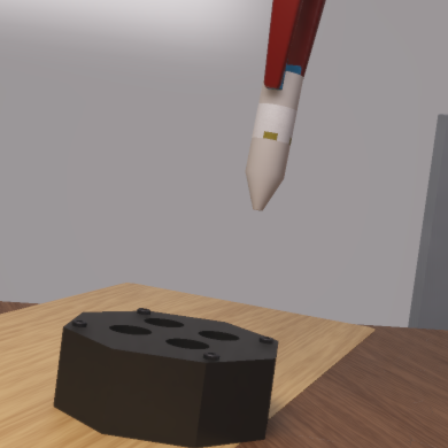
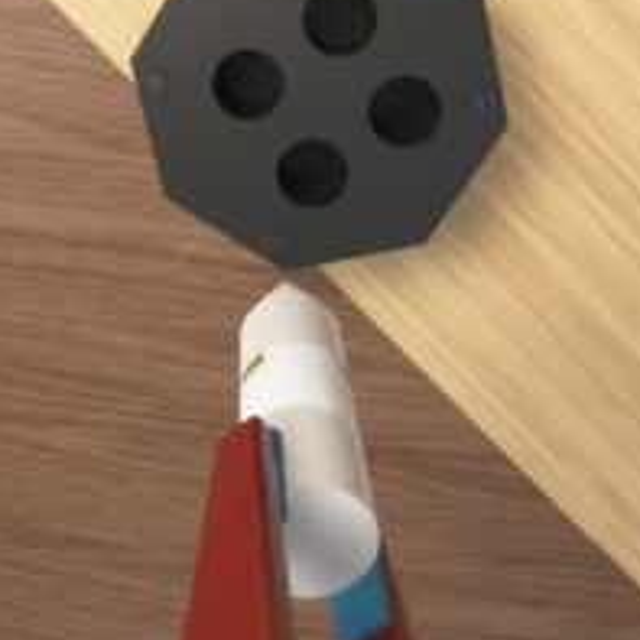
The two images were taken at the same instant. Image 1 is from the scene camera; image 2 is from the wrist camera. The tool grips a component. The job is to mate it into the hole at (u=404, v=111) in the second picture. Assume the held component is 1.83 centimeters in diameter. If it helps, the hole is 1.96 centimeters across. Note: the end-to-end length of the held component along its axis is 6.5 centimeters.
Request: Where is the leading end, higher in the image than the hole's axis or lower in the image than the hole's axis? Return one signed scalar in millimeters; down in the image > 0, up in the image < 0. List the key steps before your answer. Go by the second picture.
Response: Leading end at (286, 292), hole at (404, 111)
Gap along the axis ≈ 60.5 mm
Pushed straight in, it lands at (294, 205)
Its miss has a component of 96.1 px down in the image
Scale that way ≈ 3.61 px/mm
Offset = 96.1 / 3.61 = 26.6 mm
Final answer: 26.6
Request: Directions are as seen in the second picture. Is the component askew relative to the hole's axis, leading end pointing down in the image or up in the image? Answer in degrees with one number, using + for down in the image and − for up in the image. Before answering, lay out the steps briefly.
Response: Leading end at (286, 292)
50 mm back along its center line: (301, 464)
If it were straight, that would be at (273, 428)
The difference has a component of 36.2 px down in the image
At about 6.24 px/mm, that's 36.2 / 6.24 = 5.8 mm
Its back end leans asin(5.8 / 50) = 7° that way, so its leading end points up in the image
Final answer: -7
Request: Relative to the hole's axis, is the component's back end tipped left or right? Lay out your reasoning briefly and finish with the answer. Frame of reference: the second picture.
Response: Leading end at (286, 292)
50 mm back along its center line: (301, 464)
If it were straight, that would be at (273, 428)
The difference has a component of 28.4 px right
At about 6.86 px/mm, that's 28.4 / 6.86 = 4.1 mm
Its back end leans asin(4.1 / 50) = 5° that way, so its leading end points left
Final answer: right
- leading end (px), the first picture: (257, 210)
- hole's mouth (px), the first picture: (164, 322)
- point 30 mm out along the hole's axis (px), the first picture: (172, 261)
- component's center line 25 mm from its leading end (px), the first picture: (268, 157)
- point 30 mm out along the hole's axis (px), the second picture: (417, 135)
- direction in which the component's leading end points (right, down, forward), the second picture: [0.00, -0.29, 0.96]
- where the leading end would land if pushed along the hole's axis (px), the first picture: (240, 338)
